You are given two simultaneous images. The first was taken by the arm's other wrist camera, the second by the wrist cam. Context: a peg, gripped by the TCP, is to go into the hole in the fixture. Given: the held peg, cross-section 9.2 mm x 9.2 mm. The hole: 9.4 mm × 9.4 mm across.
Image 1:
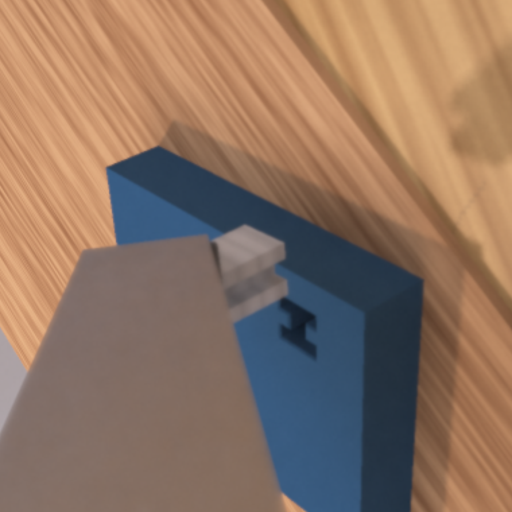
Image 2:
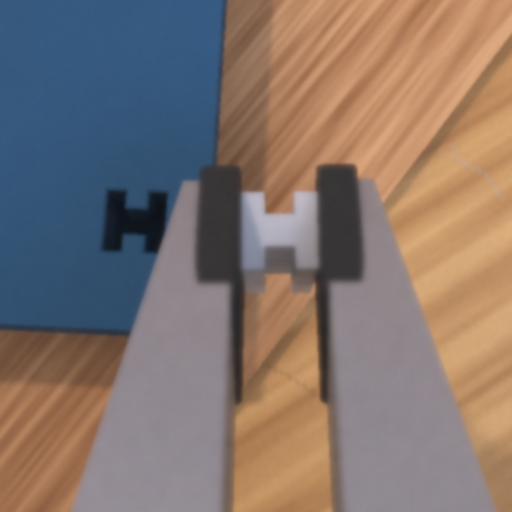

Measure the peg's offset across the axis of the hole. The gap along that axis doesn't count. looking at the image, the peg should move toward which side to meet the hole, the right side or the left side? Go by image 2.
the left side

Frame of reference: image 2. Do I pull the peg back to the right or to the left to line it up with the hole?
left

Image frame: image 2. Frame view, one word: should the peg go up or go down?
up

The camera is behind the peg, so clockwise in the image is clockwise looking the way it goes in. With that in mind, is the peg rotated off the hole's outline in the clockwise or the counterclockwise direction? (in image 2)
It's rotated off in the counterclockwise direction.
